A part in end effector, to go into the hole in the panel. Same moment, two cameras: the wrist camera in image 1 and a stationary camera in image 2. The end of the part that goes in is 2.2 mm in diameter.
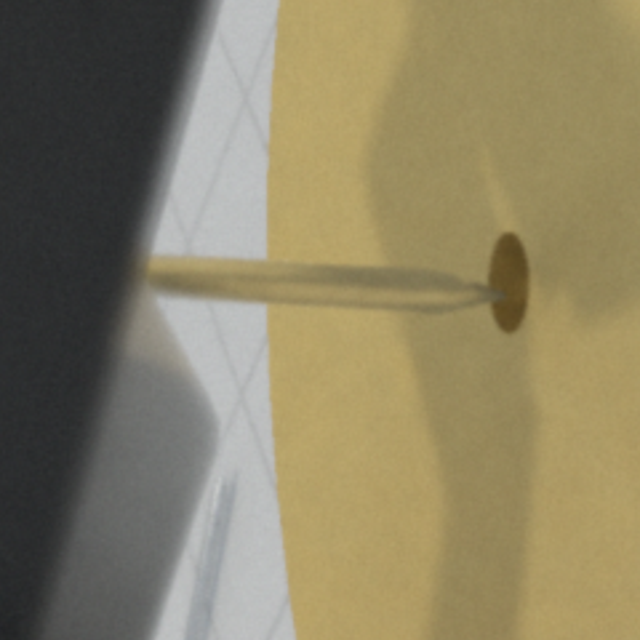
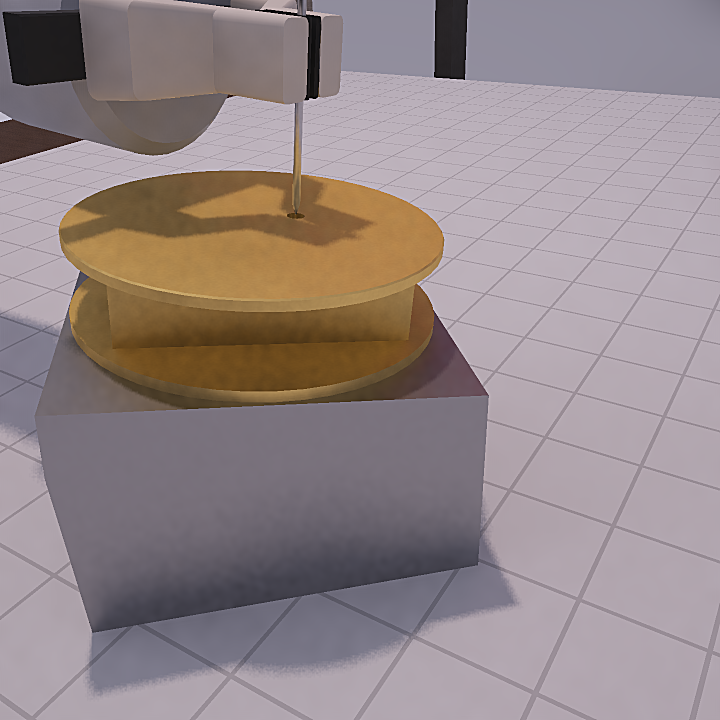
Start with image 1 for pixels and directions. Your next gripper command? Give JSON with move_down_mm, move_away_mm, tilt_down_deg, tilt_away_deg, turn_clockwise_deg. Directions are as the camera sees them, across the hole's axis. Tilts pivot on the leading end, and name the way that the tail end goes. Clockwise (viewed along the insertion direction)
{"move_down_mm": -0.6, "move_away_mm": -0.1, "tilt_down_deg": 0, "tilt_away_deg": 0, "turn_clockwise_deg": 0}
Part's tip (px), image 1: (504, 295)
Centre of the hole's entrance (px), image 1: (508, 282)
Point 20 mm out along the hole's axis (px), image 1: (99, 260)
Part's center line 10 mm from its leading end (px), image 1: (300, 284)
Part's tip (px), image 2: (295, 214)
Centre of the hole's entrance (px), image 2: (295, 215)
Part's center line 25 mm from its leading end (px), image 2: (298, 122)
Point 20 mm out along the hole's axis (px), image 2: (298, 142)
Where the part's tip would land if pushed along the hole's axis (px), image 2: (295, 215)
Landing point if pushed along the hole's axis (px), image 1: (507, 296)
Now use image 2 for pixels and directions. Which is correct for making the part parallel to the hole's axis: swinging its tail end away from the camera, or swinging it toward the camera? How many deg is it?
Away, 0.3°
